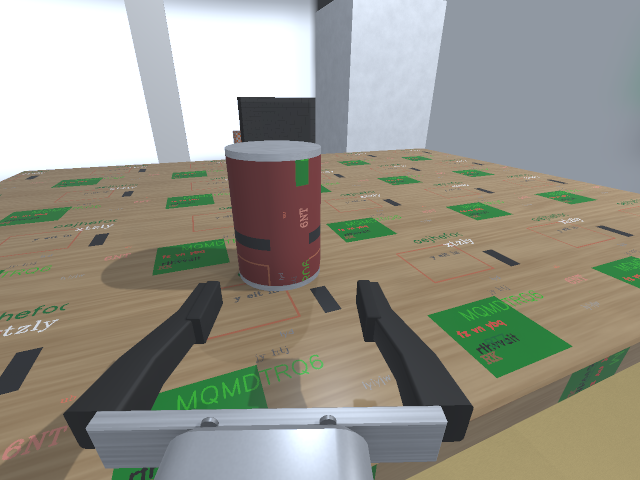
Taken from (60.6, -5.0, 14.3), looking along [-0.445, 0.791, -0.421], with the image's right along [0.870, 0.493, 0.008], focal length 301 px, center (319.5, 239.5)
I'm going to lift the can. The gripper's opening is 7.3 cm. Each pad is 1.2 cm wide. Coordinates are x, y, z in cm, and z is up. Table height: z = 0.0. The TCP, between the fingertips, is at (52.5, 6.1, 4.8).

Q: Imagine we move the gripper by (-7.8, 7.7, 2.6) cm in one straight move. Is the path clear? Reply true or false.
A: false
